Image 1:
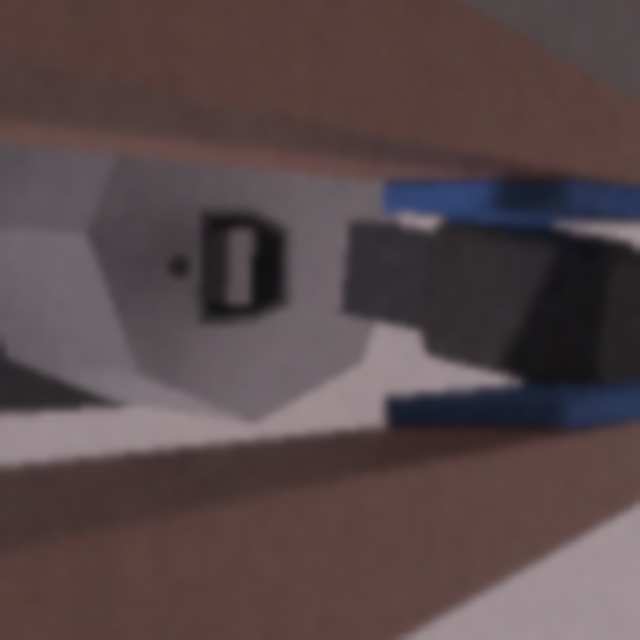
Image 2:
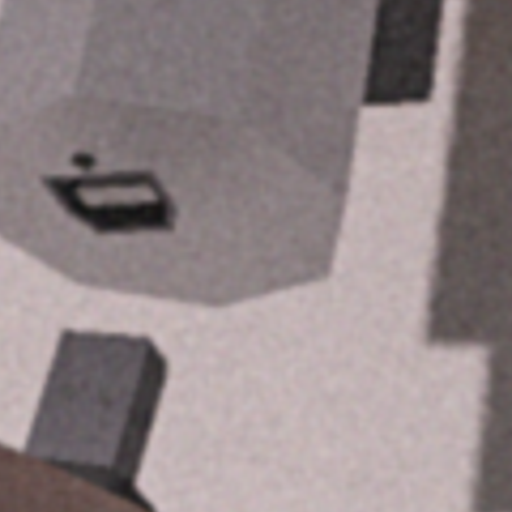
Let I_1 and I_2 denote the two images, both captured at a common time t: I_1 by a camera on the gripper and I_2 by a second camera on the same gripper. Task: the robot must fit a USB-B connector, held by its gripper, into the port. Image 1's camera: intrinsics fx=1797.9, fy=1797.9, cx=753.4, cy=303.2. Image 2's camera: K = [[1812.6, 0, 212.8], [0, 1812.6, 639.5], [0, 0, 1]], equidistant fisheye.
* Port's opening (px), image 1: x=245, y=266
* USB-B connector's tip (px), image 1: x=376, y=266
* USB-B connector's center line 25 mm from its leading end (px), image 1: x=582, y=310
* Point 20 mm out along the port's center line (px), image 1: x=395, y=275
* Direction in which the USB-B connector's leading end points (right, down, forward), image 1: [-0.77, -0.15, 0.62]
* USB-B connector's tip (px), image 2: x=122, y=352
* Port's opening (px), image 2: x=116, y=203
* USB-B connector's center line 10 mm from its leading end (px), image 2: x=88, y=462
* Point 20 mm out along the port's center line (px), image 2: x=69, y=424
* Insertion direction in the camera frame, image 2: [0.16, -0.94, 0.29]
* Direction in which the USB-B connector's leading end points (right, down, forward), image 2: [0.25, -0.93, 0.26]
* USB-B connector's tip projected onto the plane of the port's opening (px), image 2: x=145, y=239
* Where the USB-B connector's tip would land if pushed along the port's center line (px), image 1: x=299, y=262

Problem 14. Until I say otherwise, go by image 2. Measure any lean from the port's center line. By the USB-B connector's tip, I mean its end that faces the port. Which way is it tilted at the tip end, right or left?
right

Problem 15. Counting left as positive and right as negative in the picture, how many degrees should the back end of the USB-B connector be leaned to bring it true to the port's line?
-5°

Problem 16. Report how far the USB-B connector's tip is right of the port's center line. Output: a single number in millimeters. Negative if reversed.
3

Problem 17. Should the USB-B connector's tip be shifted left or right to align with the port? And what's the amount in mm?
Left, 3 mm

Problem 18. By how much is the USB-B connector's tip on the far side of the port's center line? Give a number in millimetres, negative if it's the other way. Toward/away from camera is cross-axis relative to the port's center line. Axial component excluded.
5

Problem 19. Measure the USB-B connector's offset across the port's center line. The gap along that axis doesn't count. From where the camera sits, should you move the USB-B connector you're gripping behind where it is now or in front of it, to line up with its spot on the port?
In front

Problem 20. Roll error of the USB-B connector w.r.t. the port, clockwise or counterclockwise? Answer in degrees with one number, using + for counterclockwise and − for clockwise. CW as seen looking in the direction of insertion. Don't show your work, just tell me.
-1
